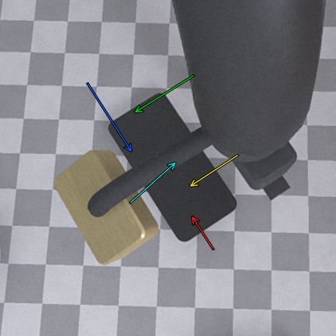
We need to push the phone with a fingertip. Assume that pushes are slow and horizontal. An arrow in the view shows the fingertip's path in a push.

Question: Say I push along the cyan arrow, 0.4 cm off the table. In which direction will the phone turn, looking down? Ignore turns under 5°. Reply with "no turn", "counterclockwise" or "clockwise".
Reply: no turn
